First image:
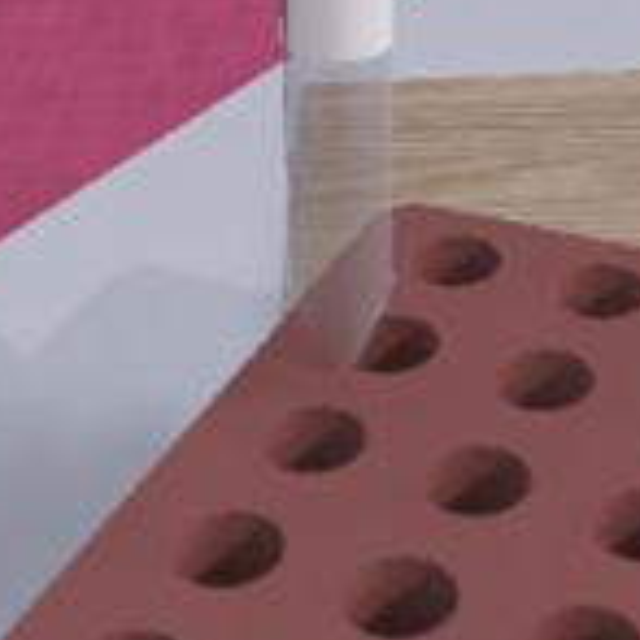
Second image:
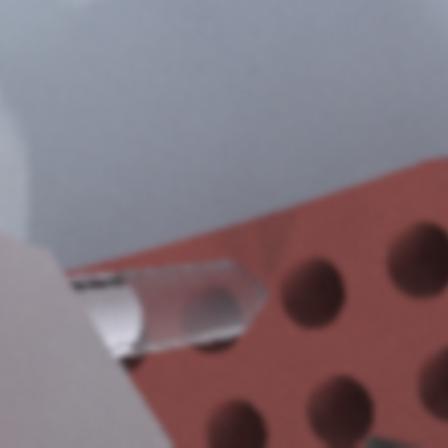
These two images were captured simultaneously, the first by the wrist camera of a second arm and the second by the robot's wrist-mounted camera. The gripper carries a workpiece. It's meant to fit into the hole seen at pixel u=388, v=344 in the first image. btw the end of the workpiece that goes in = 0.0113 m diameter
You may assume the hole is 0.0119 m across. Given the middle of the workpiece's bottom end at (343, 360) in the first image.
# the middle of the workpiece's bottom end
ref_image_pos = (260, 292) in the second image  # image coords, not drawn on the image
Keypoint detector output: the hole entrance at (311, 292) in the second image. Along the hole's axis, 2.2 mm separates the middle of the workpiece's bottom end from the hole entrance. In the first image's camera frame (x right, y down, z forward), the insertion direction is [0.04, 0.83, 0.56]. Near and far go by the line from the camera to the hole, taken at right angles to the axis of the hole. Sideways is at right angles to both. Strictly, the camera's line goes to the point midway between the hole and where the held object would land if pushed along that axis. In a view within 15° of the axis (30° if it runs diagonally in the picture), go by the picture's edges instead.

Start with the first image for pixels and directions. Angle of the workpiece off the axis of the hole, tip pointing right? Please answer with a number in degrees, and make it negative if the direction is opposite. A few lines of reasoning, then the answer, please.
Tip at (343, 360)
30 mm back along its center line: (338, 121)
If it were straight, that would be at (324, 129)
The difference has a component of 14.4 px right
At about 9.56 px/mm, that's 14.4 / 9.56 = 1.5 mm
Its rear end leans asin(1.5 / 30) = 3° that way, so its tip points left
=> -3

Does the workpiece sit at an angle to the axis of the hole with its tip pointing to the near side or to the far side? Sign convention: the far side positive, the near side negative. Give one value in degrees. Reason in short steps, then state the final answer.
Tip at (343, 360)
30 mm back along its center line: (338, 121)
If it were straight, that would be at (324, 129)
The difference has a component of 8.7 px to the far side
At about 4.6 px/mm, that's 8.7 / 4.6 = 1.9 mm
Its rear end leans asin(1.9 / 30) = 4° that way, so its tip points to the near side
=> -4

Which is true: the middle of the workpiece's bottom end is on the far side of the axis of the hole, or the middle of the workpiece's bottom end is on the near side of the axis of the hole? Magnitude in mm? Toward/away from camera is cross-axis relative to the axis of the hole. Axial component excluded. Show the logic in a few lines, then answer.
The first image: tip at (343, 360), hole at (388, 344)
The second image: tip at (260, 292), hole at (311, 292)
Let g be the gap along the axis, d the offset away from the first image's camera, and s the offset to the right in the first image
s ≈ -5.4 mm
In the first image it looks -1.6 mm out along the axis: 0.81 g + 0.58 d + 0.01 s = -1.6
In the second image it looks 7.6 mm out along the axis: 0.55 g - 0.7 d - 0.45 s = 7.6
Solving: g = 2.2 mm, d = -5.7 mm
=> Near side, 5.7 mm
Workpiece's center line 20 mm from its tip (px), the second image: (186, 304)
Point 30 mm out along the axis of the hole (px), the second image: (187, 312)
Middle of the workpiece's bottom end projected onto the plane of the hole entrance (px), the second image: (268, 291)
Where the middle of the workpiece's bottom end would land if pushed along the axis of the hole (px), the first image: (344, 376)

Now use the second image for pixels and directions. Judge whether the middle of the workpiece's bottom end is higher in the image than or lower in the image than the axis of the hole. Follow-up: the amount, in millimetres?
Higher, 1.4 mm

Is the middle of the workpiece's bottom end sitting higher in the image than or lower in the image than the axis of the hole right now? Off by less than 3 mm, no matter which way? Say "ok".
ok
